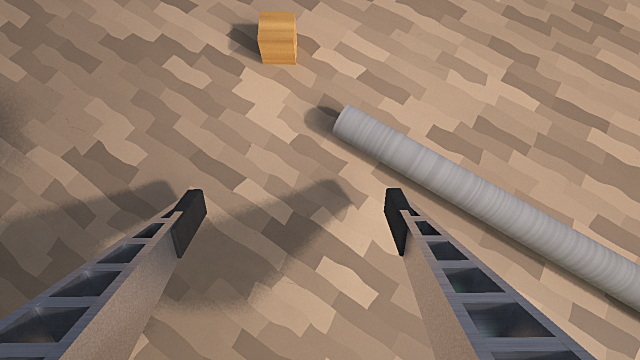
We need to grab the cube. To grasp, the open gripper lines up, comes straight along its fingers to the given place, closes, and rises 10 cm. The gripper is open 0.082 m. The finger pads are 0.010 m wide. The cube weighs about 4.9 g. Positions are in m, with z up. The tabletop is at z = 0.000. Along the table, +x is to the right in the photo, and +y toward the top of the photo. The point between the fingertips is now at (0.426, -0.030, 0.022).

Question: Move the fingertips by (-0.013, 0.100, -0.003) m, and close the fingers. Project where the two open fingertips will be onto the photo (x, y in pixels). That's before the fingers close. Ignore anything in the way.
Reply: (204, 31) and (349, 30)

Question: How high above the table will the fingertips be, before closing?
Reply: 0.019 m

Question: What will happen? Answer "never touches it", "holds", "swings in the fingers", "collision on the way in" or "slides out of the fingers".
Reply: holds
